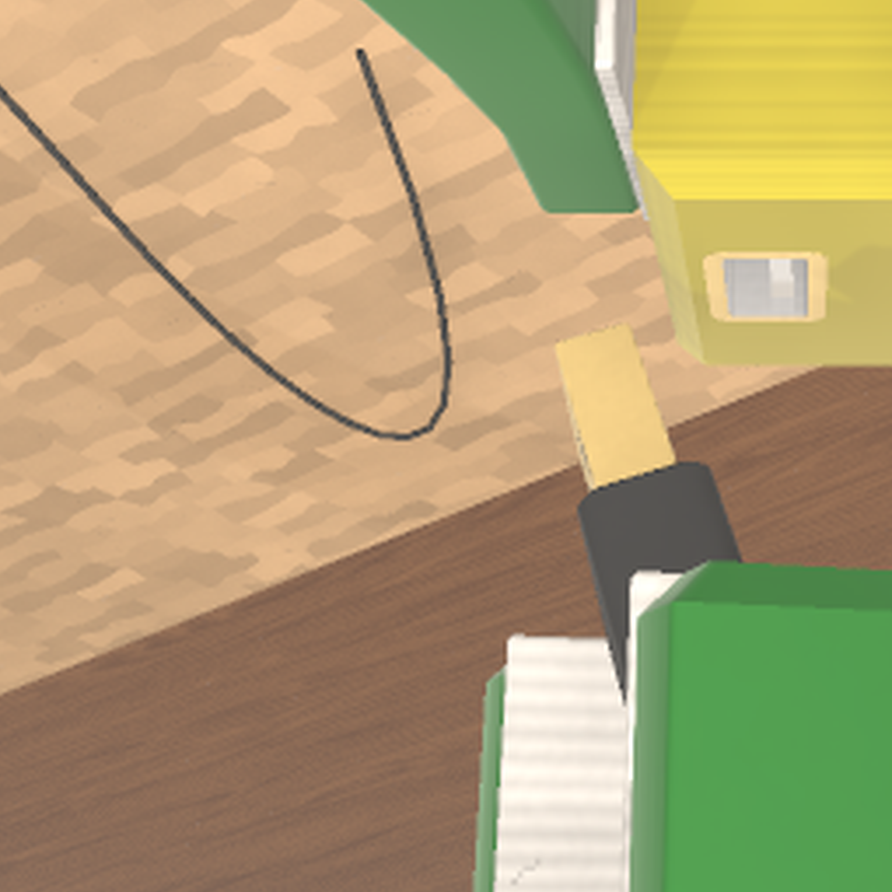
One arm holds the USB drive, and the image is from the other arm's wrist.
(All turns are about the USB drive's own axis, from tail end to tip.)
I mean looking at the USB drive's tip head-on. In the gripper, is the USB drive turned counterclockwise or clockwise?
Clockwise

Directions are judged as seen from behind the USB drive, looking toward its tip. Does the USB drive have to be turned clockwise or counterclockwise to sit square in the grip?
Clockwise

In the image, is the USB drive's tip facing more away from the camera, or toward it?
Away

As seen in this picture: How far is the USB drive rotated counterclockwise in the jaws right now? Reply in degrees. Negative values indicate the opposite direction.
16

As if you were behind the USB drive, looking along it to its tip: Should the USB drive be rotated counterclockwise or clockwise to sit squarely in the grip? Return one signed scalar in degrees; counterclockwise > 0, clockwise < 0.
-16
